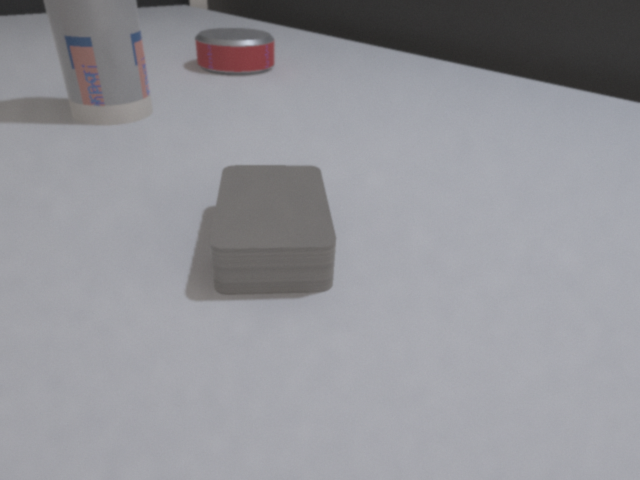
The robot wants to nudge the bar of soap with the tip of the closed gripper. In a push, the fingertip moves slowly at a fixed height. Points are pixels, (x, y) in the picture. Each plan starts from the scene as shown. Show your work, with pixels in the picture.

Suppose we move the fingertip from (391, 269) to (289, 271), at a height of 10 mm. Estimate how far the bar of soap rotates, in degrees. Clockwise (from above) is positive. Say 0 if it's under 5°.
Center of mass: (273, 221)
Looking along the push, its line passes 37 mm left of the center of mass.
Pushing on the left turns it clockwise.
Answer: 26

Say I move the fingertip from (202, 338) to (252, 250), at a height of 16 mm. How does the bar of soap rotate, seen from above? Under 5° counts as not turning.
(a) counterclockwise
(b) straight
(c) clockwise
Center of mass: (273, 221)
The line of the push goes through the center of mass.
That leaves almost no lever to turn it.
Answer: b

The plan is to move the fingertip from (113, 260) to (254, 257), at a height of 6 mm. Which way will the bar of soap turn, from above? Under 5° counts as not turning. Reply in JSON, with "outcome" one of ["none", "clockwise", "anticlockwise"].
Center of mass: (273, 221)
Looking along the push, its line passes 22 mm right of the center of mass.
Pushing on the right turns it counterclockwise.
Answer: {"outcome": "anticlockwise"}

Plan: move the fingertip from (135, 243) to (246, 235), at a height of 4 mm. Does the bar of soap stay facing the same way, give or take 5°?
Center of mass: (273, 221)
Looking along the push, its line passes 1 mm left of the center of mass.
That leaves almost no lever to turn it.
Answer: Yes

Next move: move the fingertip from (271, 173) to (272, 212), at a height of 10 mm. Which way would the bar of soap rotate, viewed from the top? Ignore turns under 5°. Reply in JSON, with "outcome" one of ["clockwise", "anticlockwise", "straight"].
Center of mass: (273, 221)
The line of the push goes through the center of mass.
That leaves almost no lever to turn it.
Answer: {"outcome": "straight"}
